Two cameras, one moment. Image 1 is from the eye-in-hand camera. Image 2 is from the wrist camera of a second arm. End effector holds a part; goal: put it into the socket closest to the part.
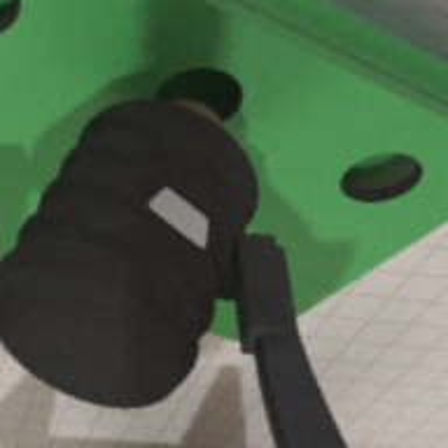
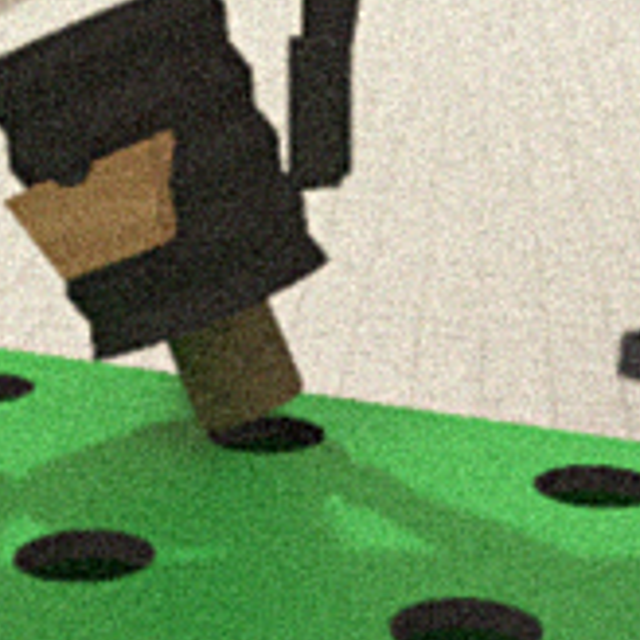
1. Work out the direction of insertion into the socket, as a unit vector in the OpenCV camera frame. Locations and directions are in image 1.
[0.01, -0.83, 0.55]
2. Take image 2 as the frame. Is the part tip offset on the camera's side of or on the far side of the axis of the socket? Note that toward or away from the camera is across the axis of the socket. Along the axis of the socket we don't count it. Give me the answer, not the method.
Camera's side
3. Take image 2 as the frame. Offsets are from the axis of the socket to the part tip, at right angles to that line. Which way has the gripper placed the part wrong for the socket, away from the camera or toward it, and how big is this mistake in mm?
Toward the camera, 4 mm.
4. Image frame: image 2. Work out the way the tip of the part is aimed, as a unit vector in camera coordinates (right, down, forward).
[0.38, 0.89, 0.25]
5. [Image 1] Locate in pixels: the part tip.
(188, 131)
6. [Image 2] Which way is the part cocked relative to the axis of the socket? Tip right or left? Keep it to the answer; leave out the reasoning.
Right
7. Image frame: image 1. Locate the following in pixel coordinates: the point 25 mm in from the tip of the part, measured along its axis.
(145, 216)
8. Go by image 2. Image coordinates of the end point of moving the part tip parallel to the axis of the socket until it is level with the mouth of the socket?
(254, 442)
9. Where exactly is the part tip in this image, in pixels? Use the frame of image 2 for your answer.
(254, 408)
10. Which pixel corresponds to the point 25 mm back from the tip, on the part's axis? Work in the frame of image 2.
(180, 236)
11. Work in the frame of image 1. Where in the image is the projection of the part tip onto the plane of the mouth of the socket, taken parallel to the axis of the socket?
(187, 112)
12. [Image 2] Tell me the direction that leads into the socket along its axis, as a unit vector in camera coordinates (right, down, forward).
[-0.01, 0.92, 0.38]
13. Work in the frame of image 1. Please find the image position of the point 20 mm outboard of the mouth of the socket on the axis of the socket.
(206, 182)
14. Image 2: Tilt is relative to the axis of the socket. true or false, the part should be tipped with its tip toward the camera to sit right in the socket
false
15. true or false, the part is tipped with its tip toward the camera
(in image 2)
true
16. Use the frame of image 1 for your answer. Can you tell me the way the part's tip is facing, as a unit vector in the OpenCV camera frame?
[0.39, -0.68, 0.62]
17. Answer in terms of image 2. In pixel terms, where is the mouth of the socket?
(266, 433)
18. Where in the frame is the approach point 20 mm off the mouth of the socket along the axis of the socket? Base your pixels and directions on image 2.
(265, 292)
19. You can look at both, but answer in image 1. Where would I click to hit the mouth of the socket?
(198, 99)
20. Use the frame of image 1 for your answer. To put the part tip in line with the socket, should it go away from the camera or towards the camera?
Towards
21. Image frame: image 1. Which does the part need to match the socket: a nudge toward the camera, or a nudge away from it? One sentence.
It needs a nudge toward the camera.
